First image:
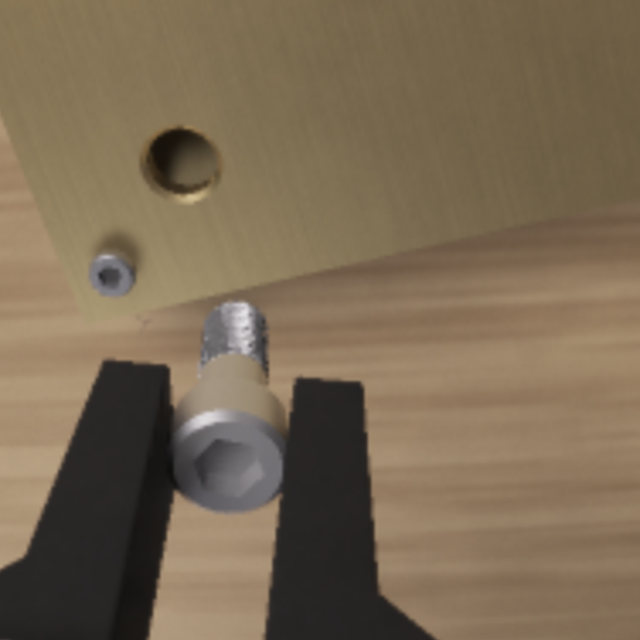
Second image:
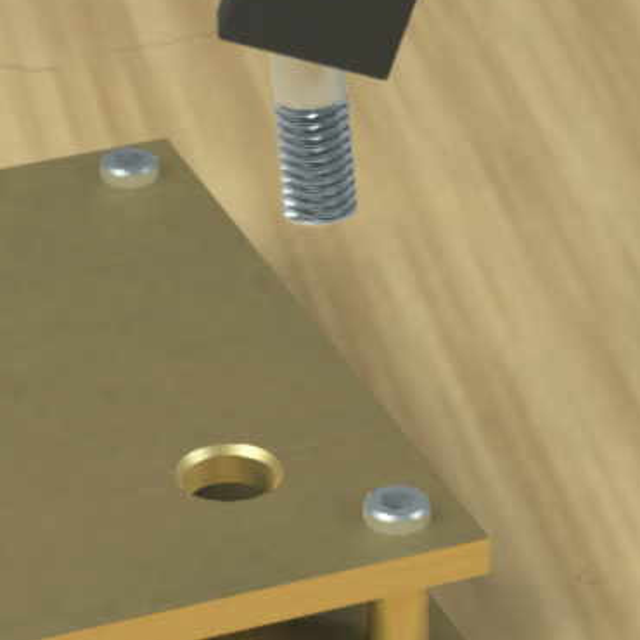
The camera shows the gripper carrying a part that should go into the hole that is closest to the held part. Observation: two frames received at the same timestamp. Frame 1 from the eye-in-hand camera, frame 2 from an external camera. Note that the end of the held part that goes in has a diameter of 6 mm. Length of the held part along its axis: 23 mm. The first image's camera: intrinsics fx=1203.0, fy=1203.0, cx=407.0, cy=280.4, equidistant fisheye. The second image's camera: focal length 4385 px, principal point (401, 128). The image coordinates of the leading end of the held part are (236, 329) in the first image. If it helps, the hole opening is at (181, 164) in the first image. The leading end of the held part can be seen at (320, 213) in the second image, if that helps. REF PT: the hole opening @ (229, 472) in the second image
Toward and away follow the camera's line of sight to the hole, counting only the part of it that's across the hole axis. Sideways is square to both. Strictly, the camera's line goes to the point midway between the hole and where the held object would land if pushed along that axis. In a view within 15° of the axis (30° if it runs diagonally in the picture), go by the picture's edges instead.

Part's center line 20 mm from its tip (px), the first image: (229, 447)
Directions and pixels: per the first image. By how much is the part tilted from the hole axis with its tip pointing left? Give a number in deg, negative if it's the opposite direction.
+4
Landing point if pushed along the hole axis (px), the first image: (259, 238)
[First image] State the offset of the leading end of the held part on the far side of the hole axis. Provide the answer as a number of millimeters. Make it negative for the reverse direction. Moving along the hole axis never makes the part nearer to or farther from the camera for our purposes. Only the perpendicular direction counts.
+5.1
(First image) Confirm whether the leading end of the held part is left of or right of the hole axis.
Right
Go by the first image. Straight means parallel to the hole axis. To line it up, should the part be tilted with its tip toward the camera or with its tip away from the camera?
Tilt it 6° with its tip toward the camera.
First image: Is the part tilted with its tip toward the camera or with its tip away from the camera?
It's tilted 6° with its tip away from the camera.
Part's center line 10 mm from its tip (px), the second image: (310, 96)
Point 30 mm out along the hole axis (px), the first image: (116, 308)
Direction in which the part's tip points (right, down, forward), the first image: [-0.10, -0.41, 0.91]
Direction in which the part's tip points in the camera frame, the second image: [0.07, 0.93, 0.37]
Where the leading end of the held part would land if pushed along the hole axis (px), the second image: (321, 415)
